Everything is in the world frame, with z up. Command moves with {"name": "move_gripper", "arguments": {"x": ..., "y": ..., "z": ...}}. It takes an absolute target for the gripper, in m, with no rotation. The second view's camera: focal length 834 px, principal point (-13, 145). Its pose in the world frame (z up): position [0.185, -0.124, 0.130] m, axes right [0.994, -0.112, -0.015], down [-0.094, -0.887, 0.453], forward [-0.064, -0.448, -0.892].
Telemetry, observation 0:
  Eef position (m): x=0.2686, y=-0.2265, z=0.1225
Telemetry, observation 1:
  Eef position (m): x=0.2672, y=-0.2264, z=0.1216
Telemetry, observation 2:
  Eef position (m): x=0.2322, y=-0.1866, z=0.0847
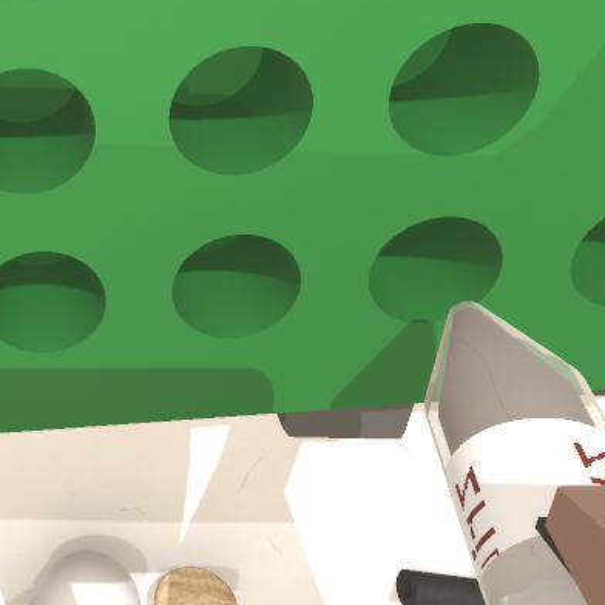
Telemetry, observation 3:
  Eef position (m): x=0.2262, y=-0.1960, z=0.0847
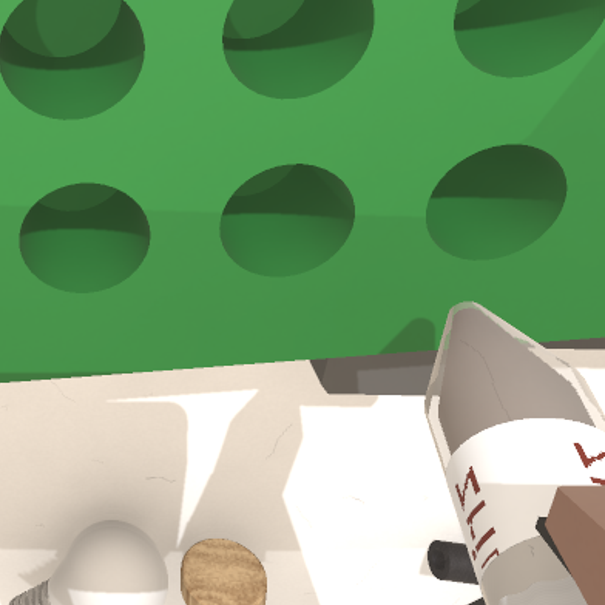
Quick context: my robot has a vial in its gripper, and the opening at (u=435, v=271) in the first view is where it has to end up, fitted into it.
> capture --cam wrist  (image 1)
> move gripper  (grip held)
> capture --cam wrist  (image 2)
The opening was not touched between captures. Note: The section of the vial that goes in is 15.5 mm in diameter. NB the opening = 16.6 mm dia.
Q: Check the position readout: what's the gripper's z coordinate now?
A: 0.0847 m

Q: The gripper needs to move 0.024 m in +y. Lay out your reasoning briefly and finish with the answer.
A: Now at x=0.2262, y=-0.1960, z=0.0847
Move by x=0.0000, y=0.0240, z=0.0000
x: 0.2262 + 0.0000 = 0.2262
y: -0.1960 + 0.0240 = -0.1720
z: 0.0847 + 0.0000 = 0.0847
So: {"name": "move_gripper", "arguments": {"x": 0.2262, "y": -0.1720, "z": 0.0847}}
